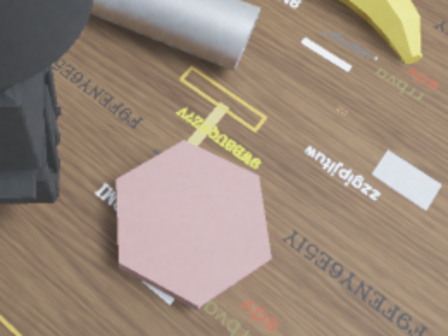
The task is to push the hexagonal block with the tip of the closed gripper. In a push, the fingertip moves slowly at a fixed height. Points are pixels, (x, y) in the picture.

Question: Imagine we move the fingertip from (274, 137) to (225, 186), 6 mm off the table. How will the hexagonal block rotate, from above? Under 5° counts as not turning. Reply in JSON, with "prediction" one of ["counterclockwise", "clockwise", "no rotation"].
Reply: {"prediction": "no rotation"}
